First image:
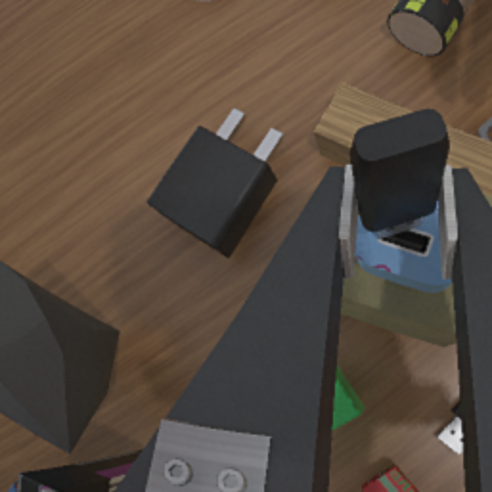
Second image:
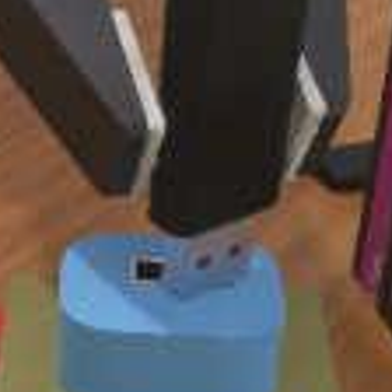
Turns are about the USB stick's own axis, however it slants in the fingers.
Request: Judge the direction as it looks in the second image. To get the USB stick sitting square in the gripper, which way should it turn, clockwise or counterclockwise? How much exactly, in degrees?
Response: 19° clockwise
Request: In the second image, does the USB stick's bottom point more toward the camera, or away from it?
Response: away
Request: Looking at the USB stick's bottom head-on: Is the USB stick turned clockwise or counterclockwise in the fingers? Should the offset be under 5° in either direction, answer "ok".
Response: clockwise
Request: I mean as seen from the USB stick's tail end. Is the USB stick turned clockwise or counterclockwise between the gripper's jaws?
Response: counterclockwise
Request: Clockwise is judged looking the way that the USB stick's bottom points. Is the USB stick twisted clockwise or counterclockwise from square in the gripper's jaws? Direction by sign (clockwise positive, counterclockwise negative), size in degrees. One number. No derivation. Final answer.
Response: -19
